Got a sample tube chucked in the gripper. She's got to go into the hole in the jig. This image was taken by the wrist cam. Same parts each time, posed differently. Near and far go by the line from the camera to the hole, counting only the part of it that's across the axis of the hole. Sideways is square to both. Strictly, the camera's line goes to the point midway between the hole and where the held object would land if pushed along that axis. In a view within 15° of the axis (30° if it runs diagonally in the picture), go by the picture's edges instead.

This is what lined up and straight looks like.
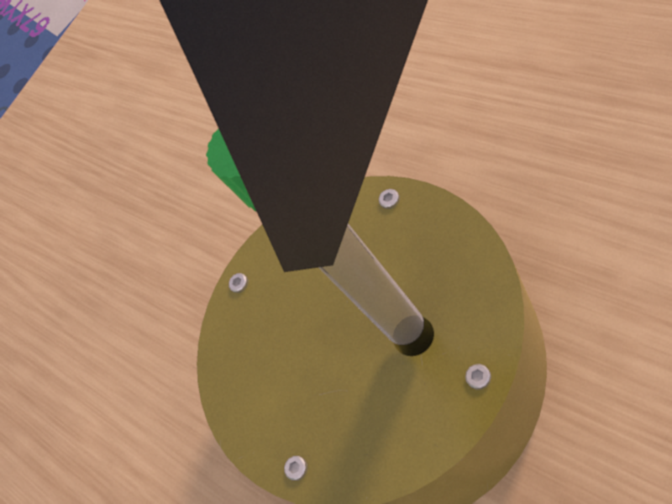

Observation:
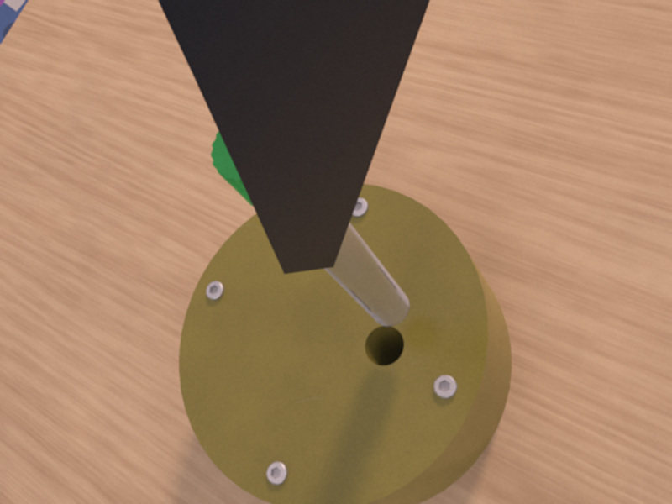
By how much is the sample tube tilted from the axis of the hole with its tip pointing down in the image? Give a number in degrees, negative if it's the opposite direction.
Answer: 2
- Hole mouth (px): (384, 345)
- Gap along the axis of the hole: 13.1 mm

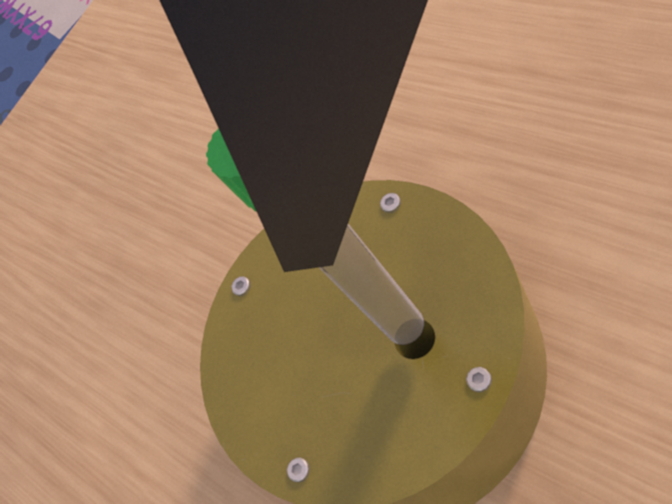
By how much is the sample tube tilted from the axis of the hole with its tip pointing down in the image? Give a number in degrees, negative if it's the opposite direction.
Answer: 0
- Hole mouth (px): (414, 338)
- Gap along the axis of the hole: 8.7 mm

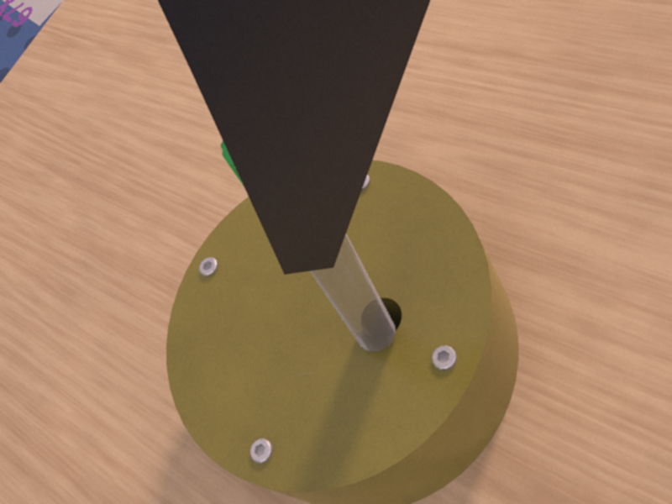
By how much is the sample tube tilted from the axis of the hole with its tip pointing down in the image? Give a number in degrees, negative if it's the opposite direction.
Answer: 1
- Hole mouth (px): (381, 317)
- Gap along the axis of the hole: 0.7 mm

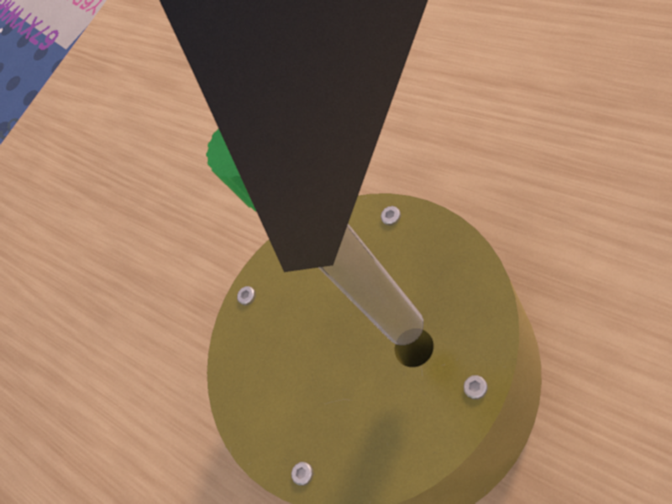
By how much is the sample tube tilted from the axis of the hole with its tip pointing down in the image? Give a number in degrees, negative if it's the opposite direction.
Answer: 0
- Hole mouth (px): (413, 347)
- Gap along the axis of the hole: 16.3 mm

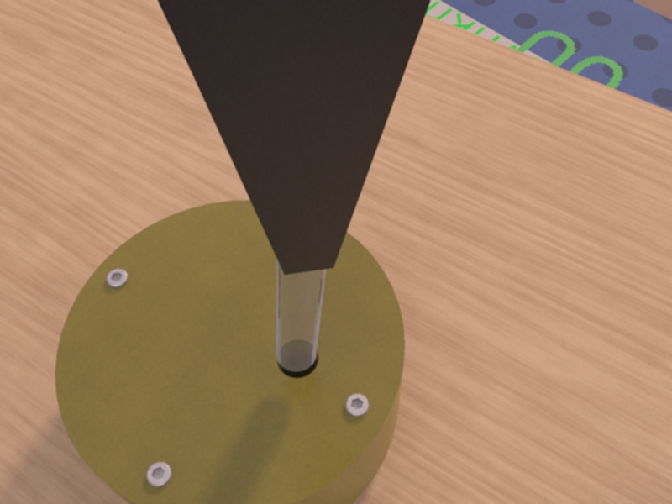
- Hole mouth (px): (297, 358)
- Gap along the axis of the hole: 9.4 mm

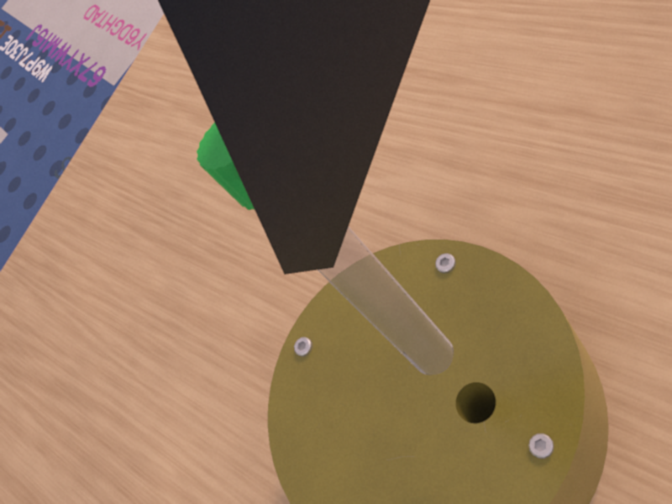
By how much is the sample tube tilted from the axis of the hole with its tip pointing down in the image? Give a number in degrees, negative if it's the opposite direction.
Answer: 9
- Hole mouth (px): (475, 402)
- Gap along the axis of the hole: 27.1 mm

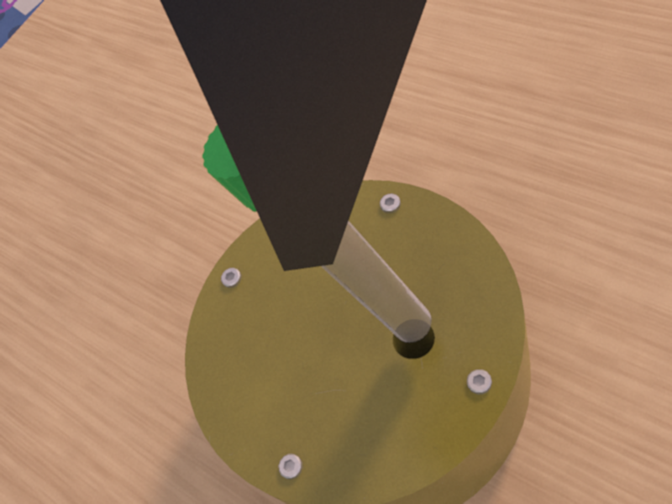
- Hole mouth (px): (413, 338)
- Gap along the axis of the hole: 8.8 mm
